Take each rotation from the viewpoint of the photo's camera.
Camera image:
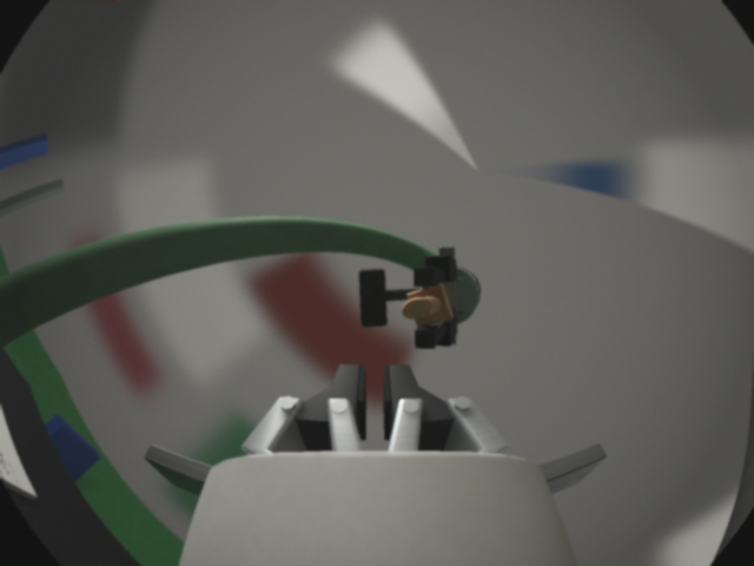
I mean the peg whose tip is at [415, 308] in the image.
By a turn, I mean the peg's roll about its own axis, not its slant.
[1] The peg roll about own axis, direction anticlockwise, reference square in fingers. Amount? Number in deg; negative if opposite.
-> +17
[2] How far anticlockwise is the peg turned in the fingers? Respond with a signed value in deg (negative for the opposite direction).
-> +17
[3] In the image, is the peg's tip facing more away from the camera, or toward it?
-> toward
